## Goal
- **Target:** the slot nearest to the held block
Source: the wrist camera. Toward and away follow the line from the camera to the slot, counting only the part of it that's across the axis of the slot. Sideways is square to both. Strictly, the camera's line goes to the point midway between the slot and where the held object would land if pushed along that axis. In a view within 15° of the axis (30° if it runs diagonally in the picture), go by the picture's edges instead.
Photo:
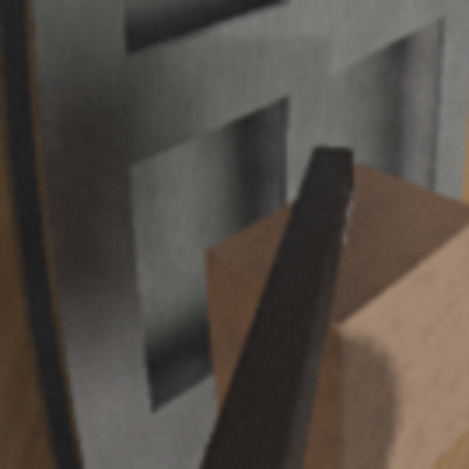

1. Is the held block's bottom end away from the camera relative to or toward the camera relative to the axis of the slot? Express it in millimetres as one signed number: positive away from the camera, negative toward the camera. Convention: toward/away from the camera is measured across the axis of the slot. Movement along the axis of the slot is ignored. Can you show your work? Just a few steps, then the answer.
Leading end at (288, 324), slot at (218, 257)
Gap along the axis ≈ 18.3 mm
Pushed straight in, it lands at (194, 276)
Its miss has a component of 12.4 px toward the camera
Scale that way ≈ 3.66 px/mm
Offset = 12.4 / 3.66 = 3.4 mm
Answer: -3.4

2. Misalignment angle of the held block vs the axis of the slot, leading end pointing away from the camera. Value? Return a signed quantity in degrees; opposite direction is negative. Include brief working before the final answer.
If it were straight, the held block would be seen about 61° from end-on
It's seen about 59° from end-on
Its back end leans 61 - 59 = 2° toward the camera, so its leading end points away from the camera
Answer: +2

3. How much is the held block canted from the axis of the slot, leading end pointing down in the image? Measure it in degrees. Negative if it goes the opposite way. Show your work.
Leading end at (288, 324)
20 mm back along its center line: (403, 381)
If it were straight, that would be at (408, 376)
The difference has a component of 6.3 px down in the image
At about 6.94 px/mm, that's 6.3 / 6.94 = 0.9 mm
Its back end leans asin(0.9 / 20) = 3° that way, so its leading end points up in the image
Answer: -3

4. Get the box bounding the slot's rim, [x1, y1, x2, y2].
[130, 94, 288, 413]
